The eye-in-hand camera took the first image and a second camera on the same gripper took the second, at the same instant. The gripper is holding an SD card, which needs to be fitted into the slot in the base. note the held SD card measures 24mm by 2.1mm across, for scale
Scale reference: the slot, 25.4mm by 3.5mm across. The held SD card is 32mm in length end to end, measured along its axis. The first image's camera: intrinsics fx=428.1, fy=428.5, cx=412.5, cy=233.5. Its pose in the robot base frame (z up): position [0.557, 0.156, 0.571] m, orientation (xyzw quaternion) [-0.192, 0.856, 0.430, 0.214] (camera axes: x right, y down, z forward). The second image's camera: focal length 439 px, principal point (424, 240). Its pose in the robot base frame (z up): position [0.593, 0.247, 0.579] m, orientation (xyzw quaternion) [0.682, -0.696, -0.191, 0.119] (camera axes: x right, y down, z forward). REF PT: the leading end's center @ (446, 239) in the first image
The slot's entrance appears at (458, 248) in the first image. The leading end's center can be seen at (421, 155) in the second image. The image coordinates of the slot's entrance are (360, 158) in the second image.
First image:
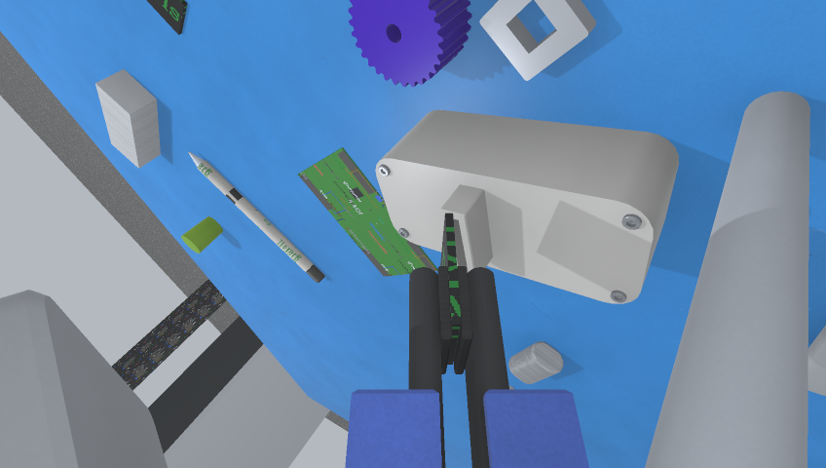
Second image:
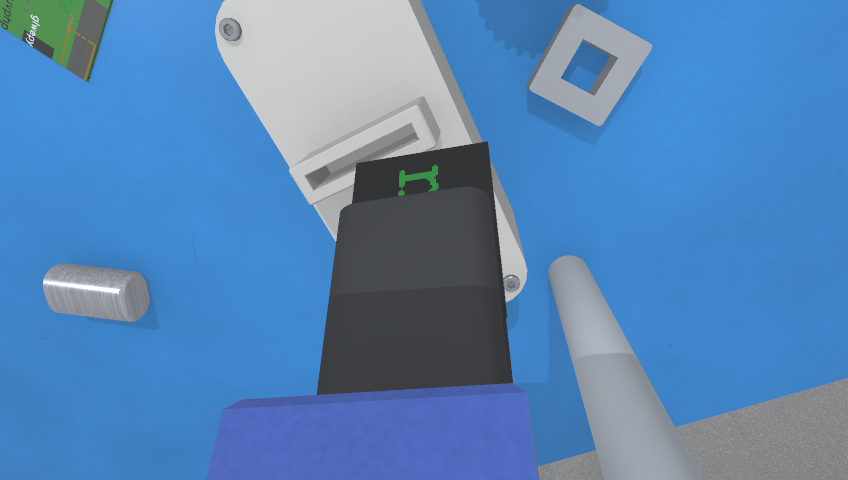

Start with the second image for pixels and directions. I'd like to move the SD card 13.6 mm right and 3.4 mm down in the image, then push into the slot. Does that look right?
No. That move goes the wrong way. Swing the SD card's back end 5° left and 32° up in the image, pivoting on its leading end. Twist it 15° counterclockwise, as seen from its back end. Move the SD card 13.6 mm left and 3.4 mm down in the image. Then guide it straight in.
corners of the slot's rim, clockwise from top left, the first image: (448, 217), (458, 220), (468, 275), (459, 272)
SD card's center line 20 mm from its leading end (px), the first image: (449, 301)
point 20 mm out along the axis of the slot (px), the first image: (426, 293)
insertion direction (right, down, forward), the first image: [0.53, -0.65, 0.54]
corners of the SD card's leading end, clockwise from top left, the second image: (356, 162), (487, 140), (489, 148), (360, 169)
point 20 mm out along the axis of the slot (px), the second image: (332, 190)
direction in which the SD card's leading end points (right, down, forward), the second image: [0.00, -0.84, 0.54]
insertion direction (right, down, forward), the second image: [0.10, -0.43, 0.90]
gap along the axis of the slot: 9.3 mm
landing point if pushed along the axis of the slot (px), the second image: (426, 143)
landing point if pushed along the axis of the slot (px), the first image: (461, 219)
